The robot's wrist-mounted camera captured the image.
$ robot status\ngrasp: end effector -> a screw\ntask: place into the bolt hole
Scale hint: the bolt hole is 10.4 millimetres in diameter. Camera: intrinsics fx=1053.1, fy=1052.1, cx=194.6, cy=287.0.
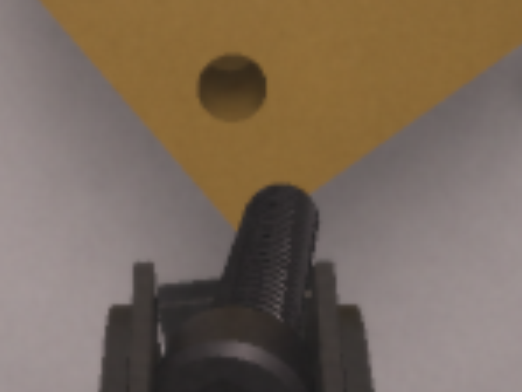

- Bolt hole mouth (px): x=232, y=88
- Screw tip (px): x=282, y=216
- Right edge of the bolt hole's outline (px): x=266, y=84
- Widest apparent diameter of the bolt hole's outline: 70 px
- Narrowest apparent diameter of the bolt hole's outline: 68 px
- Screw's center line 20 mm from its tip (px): x=263, y=284
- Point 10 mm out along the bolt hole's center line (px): x=233, y=109
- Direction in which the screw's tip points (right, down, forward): [0.18, -0.45, 0.88]
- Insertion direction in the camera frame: [0.01, -0.46, 0.89]
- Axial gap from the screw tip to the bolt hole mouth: 25.1 mm
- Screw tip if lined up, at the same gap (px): x=235, y=146
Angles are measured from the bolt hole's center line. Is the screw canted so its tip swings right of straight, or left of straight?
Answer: Right
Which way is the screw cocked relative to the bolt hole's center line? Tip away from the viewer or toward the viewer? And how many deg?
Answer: Away, 1°
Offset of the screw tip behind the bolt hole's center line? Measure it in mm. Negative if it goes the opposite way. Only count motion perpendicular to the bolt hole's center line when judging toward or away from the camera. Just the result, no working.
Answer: 10.5
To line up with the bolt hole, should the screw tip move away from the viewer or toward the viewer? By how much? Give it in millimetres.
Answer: Toward, 10.5 mm
